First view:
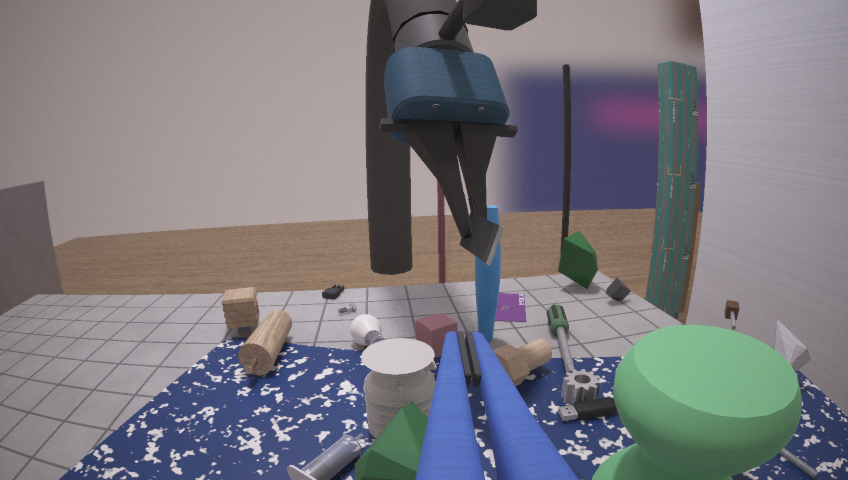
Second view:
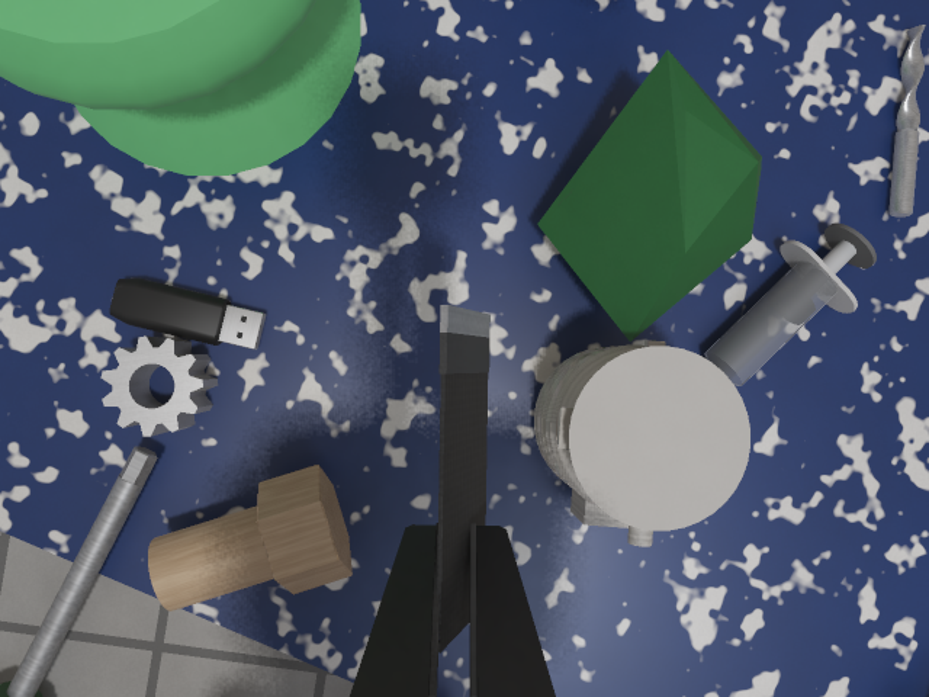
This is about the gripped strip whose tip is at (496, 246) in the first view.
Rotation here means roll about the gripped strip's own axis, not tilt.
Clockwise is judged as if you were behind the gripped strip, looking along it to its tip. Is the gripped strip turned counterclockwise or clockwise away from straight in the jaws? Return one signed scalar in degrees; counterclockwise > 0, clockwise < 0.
18
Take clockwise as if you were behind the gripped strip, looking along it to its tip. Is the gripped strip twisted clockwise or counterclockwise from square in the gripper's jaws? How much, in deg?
18 deg counterclockwise
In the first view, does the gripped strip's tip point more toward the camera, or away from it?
toward
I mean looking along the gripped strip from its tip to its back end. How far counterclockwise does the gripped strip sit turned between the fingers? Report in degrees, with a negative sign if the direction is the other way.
-18
